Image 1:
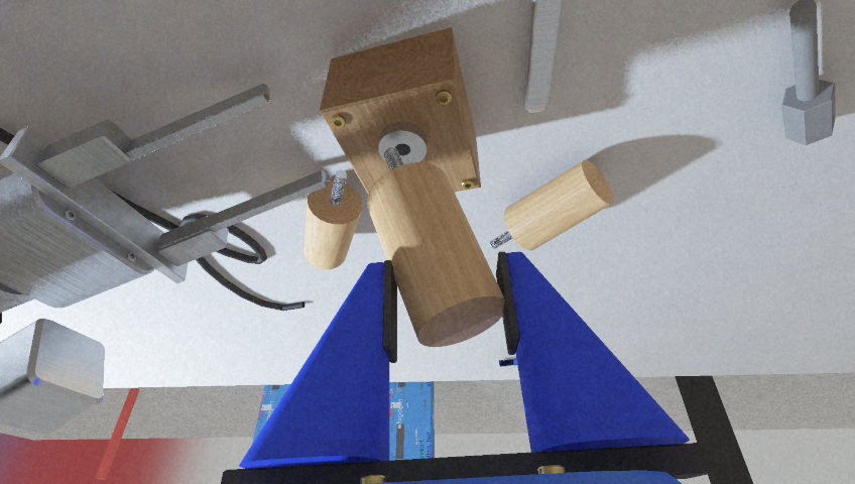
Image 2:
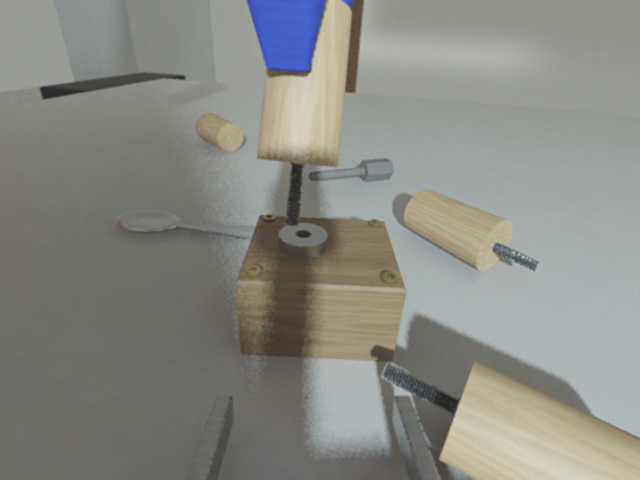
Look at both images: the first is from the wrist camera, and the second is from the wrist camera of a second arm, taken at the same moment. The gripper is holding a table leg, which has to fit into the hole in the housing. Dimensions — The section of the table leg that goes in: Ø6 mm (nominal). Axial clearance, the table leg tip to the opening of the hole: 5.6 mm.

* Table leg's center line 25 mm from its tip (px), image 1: (409, 197)
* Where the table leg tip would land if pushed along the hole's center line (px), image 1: (391, 143)
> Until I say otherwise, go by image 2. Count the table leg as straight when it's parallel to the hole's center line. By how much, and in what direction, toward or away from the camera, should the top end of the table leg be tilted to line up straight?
18° toward the camera
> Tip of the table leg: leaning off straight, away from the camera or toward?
Toward
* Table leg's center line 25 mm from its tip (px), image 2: (297, 160)
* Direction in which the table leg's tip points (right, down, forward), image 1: [-0.32, -0.76, 0.56]
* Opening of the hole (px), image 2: (303, 234)
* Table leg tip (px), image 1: (390, 152)
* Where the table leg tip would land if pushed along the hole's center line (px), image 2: (291, 237)
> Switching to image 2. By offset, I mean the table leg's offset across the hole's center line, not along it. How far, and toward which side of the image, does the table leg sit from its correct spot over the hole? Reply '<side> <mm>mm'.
left 4.7mm
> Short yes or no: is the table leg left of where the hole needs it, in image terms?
Yes
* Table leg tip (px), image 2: (291, 225)
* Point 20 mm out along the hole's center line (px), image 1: (400, 186)
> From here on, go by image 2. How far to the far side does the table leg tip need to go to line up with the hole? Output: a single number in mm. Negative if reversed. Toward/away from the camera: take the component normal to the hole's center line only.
+3.1
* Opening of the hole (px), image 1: (402, 149)
